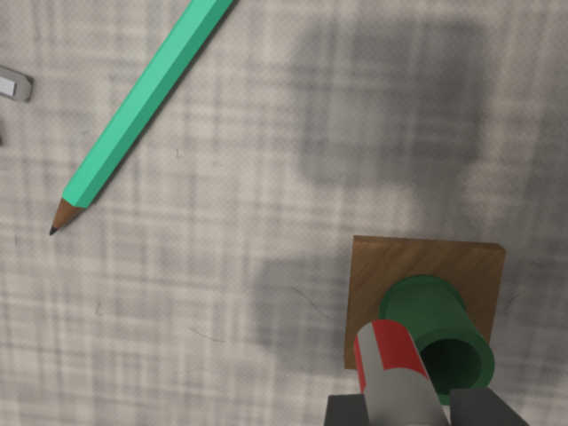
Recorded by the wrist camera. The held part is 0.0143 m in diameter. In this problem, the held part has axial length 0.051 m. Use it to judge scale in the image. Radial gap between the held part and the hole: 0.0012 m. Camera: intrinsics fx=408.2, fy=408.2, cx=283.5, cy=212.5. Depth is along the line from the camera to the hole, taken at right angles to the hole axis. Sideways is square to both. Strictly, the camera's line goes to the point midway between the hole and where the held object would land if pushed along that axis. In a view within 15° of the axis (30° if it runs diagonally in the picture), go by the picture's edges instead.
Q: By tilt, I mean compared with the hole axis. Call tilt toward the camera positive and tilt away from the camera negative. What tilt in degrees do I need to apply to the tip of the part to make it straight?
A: +2°

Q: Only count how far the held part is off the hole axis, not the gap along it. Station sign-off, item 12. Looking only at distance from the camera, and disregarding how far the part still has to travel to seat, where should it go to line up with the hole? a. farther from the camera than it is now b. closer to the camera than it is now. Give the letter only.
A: a

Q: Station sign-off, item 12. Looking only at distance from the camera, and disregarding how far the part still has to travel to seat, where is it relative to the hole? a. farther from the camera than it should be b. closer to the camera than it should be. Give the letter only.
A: b

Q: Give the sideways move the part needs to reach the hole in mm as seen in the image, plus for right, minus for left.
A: +13.0 mm
